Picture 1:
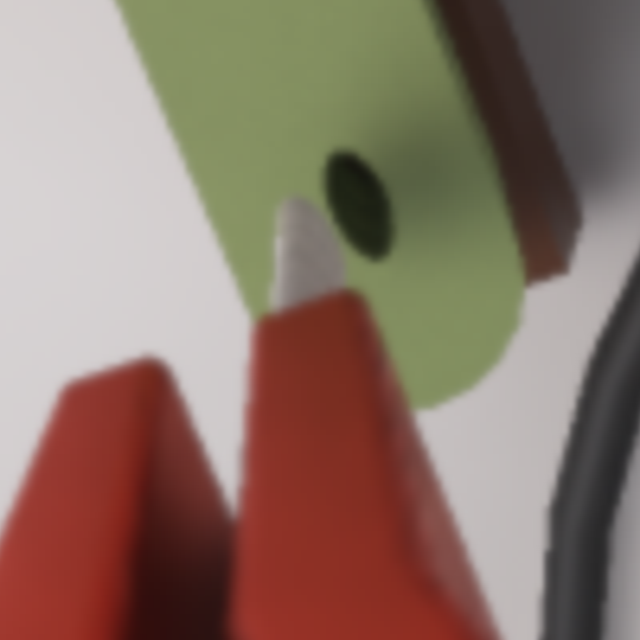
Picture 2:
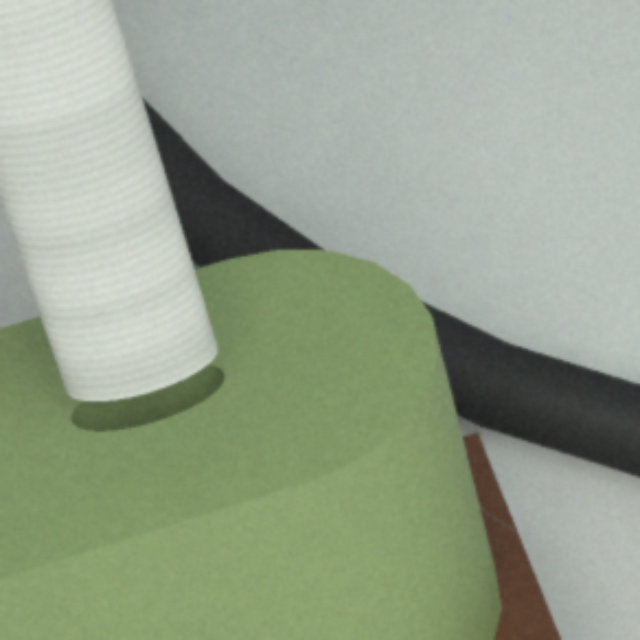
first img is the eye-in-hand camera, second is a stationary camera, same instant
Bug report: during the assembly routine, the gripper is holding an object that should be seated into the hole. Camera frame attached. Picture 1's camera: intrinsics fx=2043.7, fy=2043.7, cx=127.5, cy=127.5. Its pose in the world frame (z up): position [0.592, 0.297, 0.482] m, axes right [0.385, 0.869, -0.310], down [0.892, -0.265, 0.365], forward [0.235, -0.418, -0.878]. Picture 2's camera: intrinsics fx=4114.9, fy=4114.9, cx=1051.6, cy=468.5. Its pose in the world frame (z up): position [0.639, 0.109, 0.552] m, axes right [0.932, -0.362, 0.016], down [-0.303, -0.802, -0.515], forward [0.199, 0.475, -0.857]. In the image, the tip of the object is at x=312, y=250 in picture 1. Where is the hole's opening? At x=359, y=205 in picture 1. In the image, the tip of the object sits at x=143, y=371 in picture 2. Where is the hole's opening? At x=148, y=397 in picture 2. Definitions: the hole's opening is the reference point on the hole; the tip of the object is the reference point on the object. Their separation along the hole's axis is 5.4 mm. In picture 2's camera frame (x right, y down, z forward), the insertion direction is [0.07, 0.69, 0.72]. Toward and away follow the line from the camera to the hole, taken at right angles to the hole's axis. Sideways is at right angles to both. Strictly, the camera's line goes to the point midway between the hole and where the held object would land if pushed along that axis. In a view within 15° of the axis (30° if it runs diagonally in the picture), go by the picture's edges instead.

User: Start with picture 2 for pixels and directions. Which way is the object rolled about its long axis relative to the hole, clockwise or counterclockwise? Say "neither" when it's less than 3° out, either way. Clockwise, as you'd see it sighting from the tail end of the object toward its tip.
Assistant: neither
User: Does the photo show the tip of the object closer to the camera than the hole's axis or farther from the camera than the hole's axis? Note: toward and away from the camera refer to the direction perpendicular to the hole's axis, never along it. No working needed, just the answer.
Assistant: Closer
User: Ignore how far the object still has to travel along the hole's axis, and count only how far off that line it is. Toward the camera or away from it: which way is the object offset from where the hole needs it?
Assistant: Toward
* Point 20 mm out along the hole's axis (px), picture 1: x=364, y=306
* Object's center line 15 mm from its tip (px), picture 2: x=80, y=177
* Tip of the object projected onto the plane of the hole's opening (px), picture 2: x=164, y=437
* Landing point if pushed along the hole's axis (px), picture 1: x=312, y=225
